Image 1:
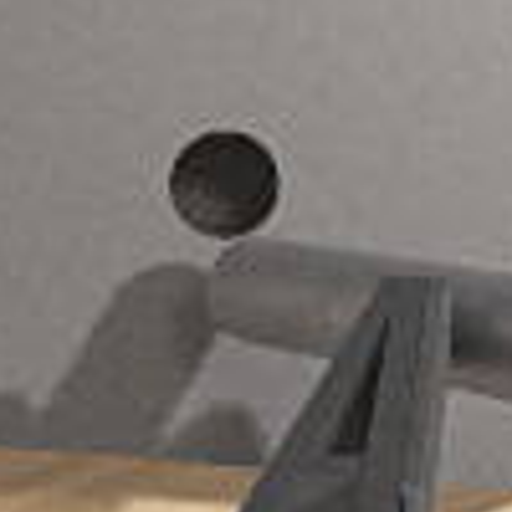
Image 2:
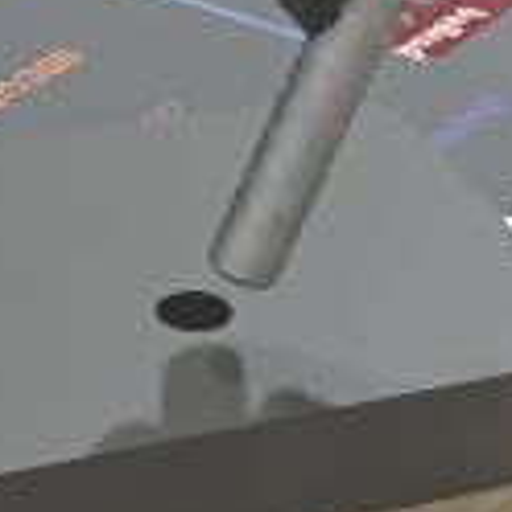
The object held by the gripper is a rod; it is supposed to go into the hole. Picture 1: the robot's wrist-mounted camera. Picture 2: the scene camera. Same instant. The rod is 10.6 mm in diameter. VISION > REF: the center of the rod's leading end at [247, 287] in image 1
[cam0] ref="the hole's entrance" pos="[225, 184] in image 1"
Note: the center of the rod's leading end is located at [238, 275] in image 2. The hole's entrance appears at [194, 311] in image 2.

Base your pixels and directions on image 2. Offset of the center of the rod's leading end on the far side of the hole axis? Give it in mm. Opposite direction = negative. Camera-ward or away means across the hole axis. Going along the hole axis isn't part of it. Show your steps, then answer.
Tip at [238, 275], hole at [194, 311]
Gap along the axis ≈ 11.1 mm
Pushed straight in, it lands at [234, 341]
Its miss has a component of 27.9 px nearer to the camera
Scale that way ≈ 3.69 px/mm
Offset = 27.9 / 3.69 = 7.6 mm
Final answer: -7.6

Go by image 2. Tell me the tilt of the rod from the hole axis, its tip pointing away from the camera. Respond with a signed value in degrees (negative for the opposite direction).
-13

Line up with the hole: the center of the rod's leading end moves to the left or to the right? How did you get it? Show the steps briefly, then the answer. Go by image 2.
Tip at [238, 275], hole at [194, 311]
Gap along the axis ≈ 11.1 mm
Pushed straight in, it lands at [234, 341]
Its miss has a component of 42.0 px to the right
Scale that way ≈ 6.96 px/mm
Offset = 42.0 / 6.96 = 6.0 mm
Final answer: left
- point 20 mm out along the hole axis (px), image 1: [246, 195]
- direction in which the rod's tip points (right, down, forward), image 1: [-0.64, -0.04, 0.77]
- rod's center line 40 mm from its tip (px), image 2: [356, 18]
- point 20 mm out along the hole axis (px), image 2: [200, 191]
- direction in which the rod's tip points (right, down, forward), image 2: [-0.38, 0.86, 0.34]
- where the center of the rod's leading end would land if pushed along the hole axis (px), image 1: [235, 276]
